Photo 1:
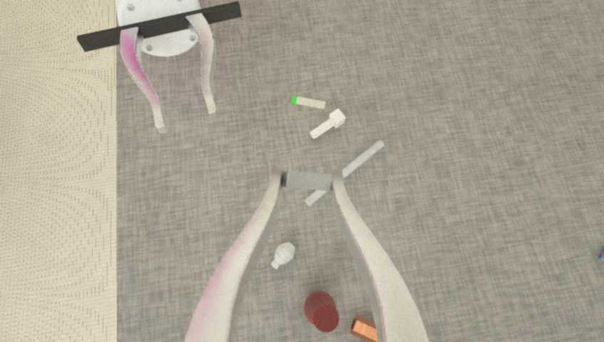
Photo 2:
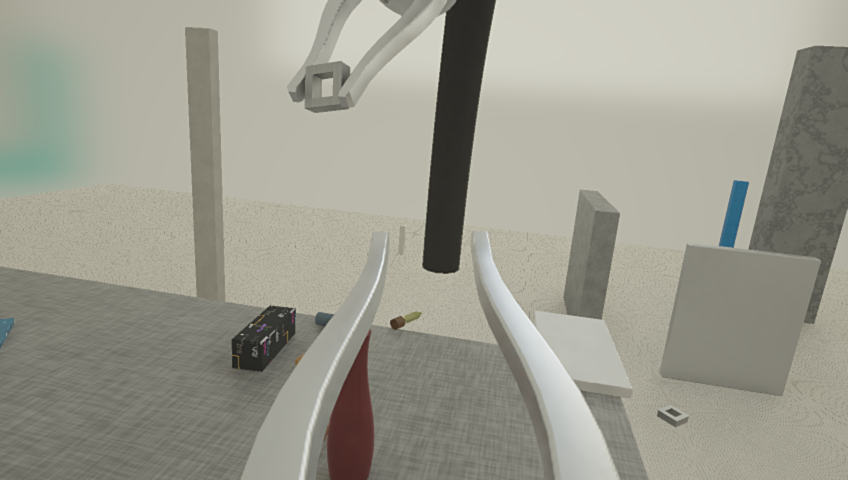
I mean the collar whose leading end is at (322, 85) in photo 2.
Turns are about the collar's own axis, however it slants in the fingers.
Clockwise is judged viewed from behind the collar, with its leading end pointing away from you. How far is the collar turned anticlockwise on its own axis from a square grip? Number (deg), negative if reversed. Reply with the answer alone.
-9

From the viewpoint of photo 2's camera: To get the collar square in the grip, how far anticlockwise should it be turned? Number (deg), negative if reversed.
-9

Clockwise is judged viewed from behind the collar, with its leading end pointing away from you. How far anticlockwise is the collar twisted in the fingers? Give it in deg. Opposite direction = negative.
-9
